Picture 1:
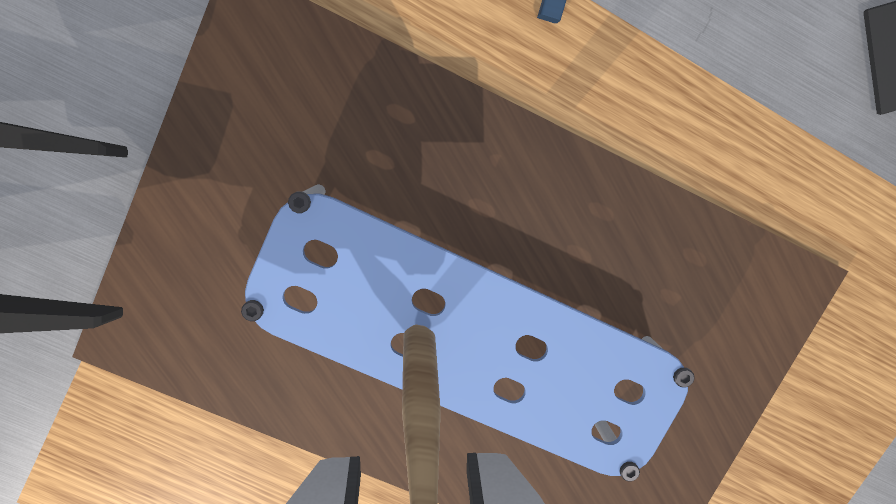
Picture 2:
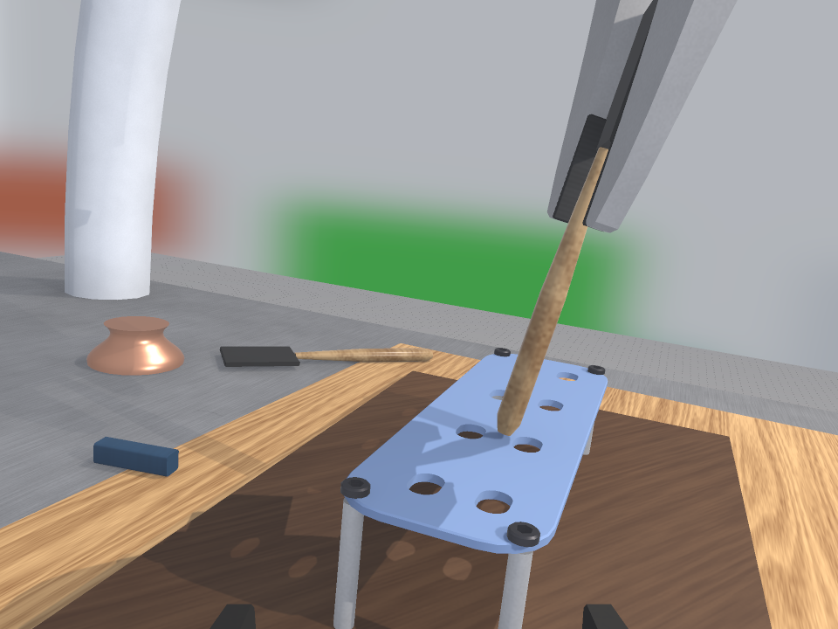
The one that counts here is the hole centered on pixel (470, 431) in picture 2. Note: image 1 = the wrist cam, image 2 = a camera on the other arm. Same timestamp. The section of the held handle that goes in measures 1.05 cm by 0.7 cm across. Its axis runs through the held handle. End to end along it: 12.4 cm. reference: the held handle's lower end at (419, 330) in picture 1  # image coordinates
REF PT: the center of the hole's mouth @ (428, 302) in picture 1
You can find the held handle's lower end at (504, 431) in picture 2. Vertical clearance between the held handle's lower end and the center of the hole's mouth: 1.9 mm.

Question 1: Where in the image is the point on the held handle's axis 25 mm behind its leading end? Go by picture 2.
(532, 351)
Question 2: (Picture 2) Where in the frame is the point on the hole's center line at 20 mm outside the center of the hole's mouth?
(478, 366)
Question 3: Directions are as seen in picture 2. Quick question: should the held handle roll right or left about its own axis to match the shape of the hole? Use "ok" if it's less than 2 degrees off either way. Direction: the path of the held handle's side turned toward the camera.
Left
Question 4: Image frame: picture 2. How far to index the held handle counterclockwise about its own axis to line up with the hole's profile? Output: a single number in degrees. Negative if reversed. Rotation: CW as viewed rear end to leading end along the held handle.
-13
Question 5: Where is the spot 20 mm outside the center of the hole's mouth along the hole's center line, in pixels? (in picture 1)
(429, 321)
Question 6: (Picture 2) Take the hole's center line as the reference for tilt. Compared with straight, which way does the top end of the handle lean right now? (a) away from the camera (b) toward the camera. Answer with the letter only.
a
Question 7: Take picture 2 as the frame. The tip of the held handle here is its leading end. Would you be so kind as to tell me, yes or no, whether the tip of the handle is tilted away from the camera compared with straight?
No
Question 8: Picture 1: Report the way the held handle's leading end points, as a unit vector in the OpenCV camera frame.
[-0.06, -0.40, 0.91]
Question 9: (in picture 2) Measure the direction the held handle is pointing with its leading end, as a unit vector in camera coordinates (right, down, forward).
[-0.30, 0.94, 0.17]
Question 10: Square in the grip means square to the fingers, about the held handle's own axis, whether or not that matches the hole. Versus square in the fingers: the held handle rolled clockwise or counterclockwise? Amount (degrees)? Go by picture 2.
13 degrees clockwise
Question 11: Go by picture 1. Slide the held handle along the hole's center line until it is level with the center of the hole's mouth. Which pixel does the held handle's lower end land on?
(419, 328)
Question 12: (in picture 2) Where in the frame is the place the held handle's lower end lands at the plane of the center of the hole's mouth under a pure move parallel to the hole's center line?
(503, 437)
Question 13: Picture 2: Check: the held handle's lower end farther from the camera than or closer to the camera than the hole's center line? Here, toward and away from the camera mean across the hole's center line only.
Closer
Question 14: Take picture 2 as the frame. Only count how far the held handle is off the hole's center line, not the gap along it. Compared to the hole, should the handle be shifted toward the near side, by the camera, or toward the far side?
Toward the far side, 1.0 mm.
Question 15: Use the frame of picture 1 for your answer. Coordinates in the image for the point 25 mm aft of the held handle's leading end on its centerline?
(420, 374)
